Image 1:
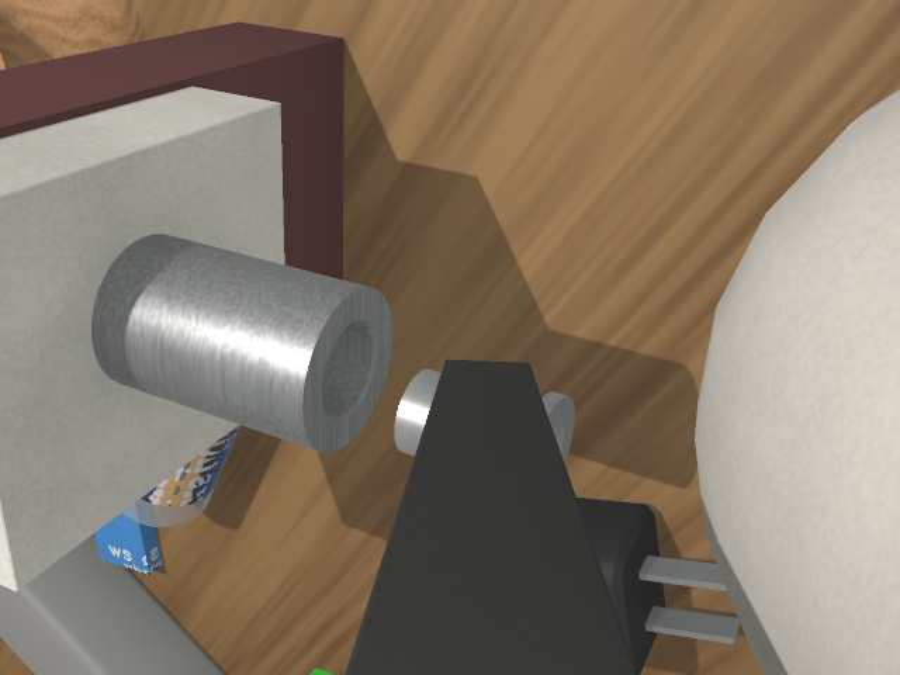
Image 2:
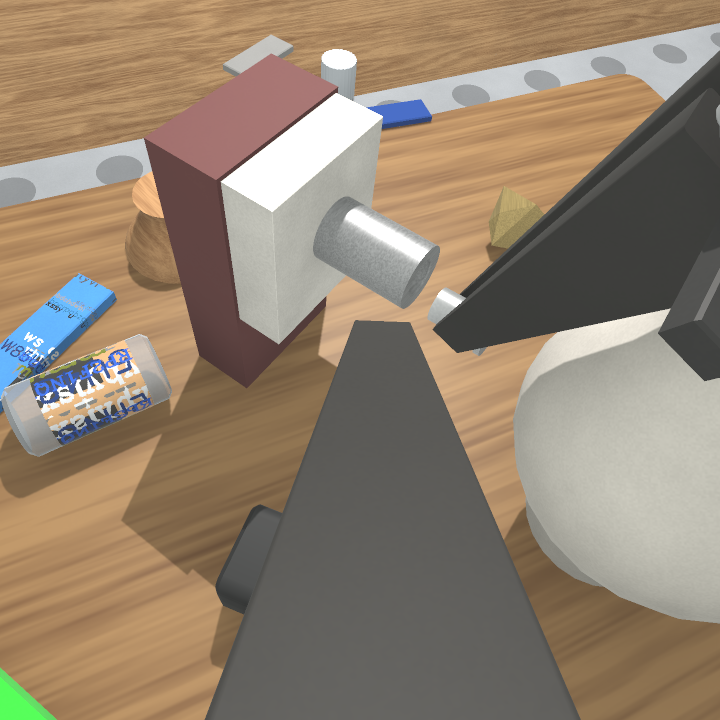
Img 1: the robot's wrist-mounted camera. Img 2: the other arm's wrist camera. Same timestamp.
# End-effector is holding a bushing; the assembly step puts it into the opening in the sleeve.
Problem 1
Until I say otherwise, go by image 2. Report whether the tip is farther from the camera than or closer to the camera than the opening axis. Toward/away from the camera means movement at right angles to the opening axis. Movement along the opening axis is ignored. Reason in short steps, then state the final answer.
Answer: Image 2: tip at (437, 303), opening at (420, 277)
Image 1: tip at (416, 410), opening at (350, 370)
Let g be the gap along the axis, d the offset away from image 2's camera, and s the offset downward in image 2
s ≈ 4.2 mm
In image 2 it looks 8.3 mm out along the axis: 0.97 g + 0.24 d = 8.3
In image 1 it looks 2.5 mm across the axis (down is positive): -0.95 d + 0.31 s = 2.5
Solving: g = 8.9 mm, d = -1.3 mm
=> closer
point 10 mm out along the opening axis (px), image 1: (419, 391)
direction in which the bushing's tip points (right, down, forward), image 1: [-0.88, -0.26, 0.40]
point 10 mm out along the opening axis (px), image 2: (448, 293)
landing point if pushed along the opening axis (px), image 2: (412, 289)
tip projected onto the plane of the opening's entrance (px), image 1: (357, 392)
